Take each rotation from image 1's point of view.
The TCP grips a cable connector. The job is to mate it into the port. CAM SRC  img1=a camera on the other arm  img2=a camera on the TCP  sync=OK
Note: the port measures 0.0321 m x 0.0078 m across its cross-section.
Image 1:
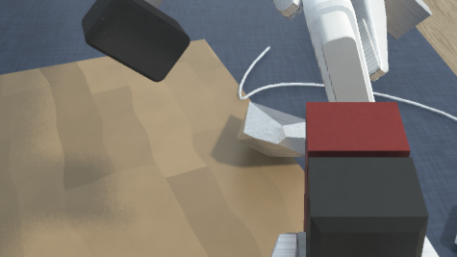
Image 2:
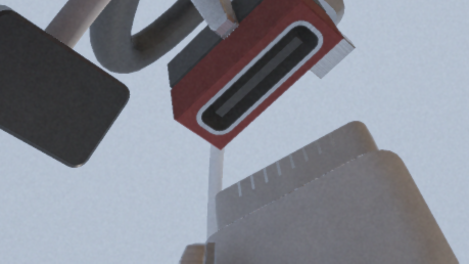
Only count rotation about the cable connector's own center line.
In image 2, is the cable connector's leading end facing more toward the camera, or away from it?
away

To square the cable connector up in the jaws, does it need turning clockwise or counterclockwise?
counterclockwise
